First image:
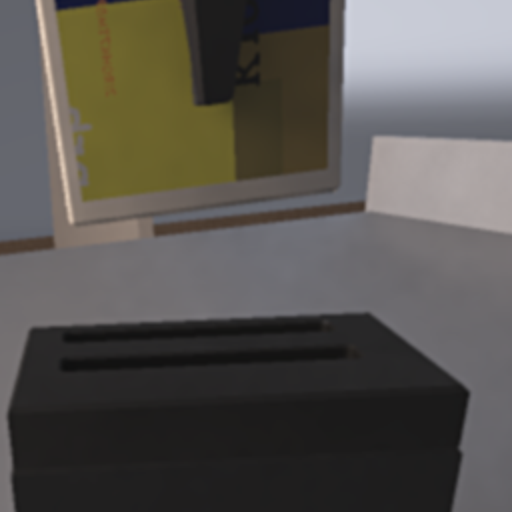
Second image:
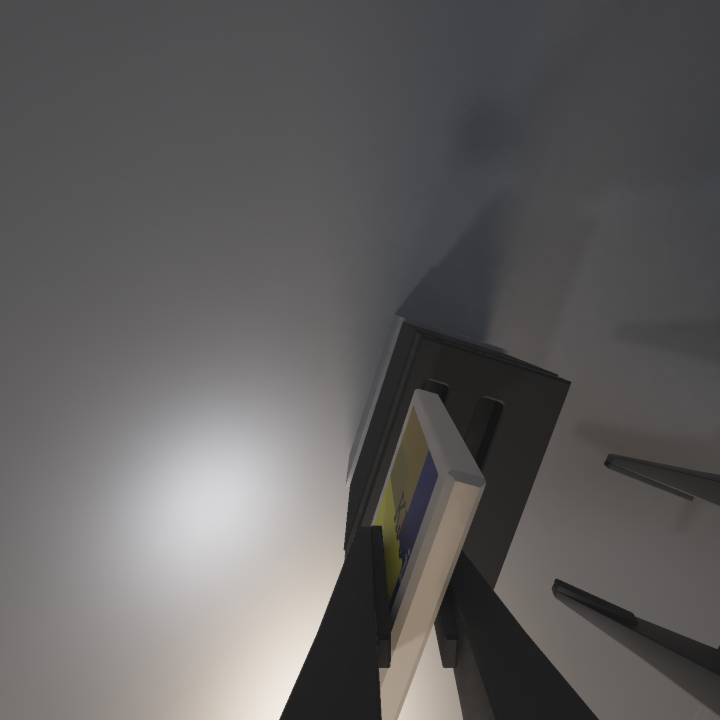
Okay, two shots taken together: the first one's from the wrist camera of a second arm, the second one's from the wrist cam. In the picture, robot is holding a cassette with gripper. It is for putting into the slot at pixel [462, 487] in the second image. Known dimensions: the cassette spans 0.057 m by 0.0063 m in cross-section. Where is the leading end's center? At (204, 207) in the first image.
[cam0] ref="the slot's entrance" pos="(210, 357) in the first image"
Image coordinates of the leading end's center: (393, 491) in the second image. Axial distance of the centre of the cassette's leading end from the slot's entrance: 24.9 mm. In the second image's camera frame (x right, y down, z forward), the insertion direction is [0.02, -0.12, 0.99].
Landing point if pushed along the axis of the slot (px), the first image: (202, 322)
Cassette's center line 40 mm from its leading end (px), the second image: (409, 604)

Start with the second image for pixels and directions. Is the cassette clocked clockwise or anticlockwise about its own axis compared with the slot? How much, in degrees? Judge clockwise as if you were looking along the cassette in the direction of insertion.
Anticlockwise, 1°
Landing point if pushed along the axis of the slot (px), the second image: (389, 459)

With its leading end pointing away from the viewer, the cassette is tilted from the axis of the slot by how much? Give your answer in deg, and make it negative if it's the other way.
-6

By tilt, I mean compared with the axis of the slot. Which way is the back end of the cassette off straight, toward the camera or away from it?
Away from the camera, by 6°.
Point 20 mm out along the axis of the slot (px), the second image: (476, 516)
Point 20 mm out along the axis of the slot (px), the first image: (212, 254)

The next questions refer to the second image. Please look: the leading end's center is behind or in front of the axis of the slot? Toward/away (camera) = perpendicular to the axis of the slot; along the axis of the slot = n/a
In front

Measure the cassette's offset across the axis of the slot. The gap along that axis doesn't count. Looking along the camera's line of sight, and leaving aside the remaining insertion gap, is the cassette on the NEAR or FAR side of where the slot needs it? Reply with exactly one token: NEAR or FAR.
NEAR
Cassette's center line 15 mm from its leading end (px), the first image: (199, 131)

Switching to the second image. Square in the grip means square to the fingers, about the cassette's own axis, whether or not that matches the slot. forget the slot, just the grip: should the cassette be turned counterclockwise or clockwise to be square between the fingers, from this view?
counterclockwise

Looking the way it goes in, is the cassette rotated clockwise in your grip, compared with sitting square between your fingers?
Yes

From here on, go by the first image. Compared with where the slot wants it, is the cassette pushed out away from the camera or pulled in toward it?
Pushed out

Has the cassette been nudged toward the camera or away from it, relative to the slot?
Away from it
